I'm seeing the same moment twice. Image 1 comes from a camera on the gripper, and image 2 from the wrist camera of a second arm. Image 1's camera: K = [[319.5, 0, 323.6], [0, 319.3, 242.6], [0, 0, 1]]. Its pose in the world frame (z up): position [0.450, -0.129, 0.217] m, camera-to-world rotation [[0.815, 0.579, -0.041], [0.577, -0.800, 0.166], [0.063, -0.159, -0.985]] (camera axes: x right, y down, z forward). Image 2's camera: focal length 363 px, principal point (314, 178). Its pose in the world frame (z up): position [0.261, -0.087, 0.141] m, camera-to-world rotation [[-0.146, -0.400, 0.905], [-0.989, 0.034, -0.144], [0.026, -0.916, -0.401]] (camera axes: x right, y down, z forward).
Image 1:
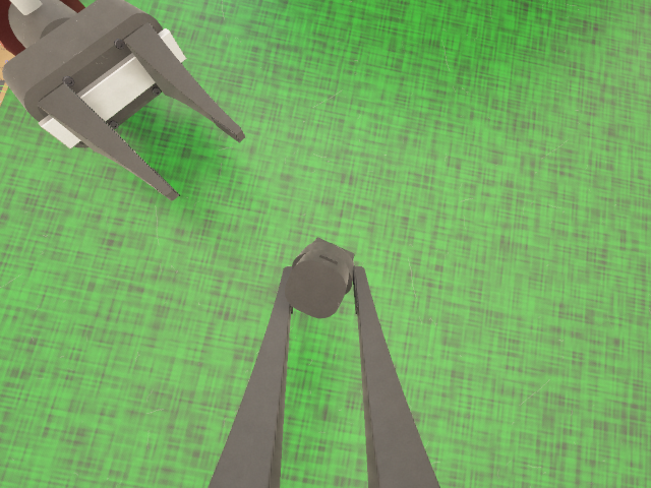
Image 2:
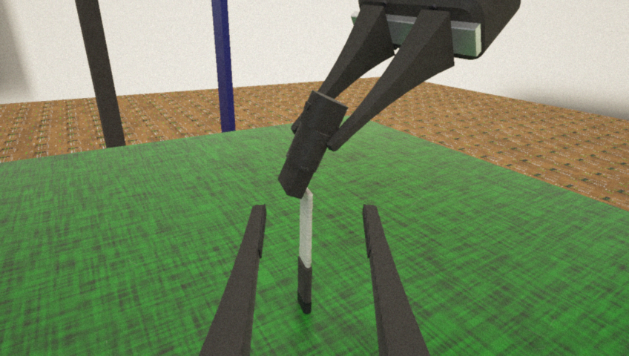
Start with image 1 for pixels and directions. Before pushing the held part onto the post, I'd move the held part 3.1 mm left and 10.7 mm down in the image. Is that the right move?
No. Swing the held part's rear end 11° right and 21° up in the image, pivoting on its leading end. Then make that move, and push it straight on.
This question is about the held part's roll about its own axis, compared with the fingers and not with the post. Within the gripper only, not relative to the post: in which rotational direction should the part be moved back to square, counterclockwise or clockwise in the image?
Counterclockwise
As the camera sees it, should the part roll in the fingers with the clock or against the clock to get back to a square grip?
against the clock
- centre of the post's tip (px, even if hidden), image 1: (326, 274)
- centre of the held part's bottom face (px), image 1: (332, 253)
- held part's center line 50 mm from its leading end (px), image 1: (317, 284)
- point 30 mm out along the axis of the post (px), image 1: (330, 269)
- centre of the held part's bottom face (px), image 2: (289, 188)
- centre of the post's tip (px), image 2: (306, 189)
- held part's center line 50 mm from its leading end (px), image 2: (325, 109)
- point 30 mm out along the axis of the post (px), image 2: (307, 140)
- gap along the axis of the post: 2.3 mm
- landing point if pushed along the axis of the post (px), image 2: (289, 192)
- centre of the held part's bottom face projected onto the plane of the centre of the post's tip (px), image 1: (331, 253)
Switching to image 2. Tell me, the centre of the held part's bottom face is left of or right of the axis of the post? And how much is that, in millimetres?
left, 10.1 mm
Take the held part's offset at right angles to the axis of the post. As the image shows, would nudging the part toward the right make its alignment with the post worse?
No
